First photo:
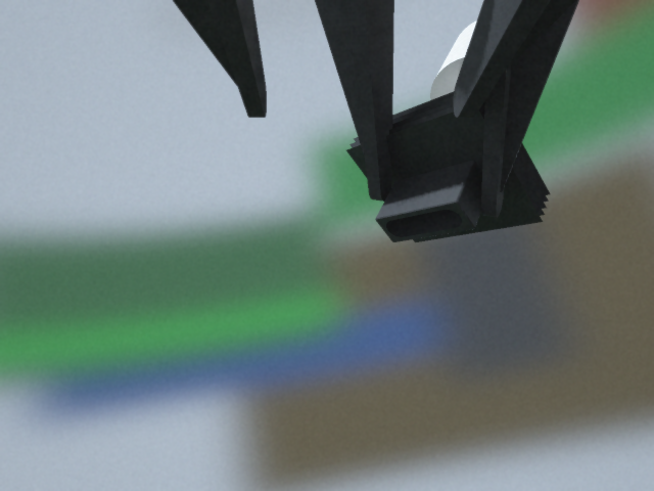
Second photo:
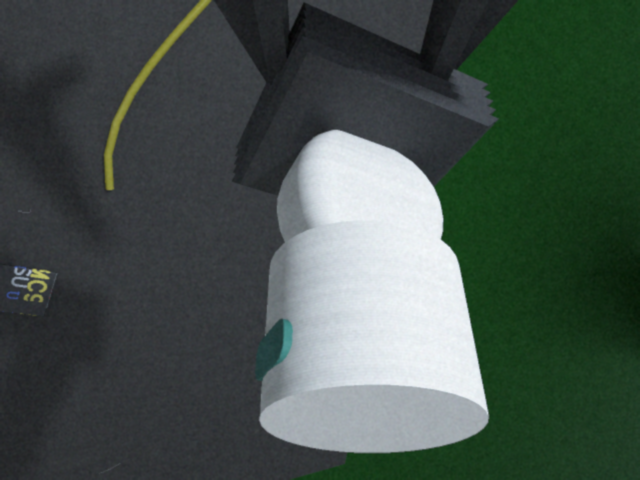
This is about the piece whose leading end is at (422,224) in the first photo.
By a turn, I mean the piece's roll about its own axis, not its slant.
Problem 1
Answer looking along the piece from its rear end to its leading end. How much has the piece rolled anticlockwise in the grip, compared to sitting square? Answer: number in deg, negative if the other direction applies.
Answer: -25
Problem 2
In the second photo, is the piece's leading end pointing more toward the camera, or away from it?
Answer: Away
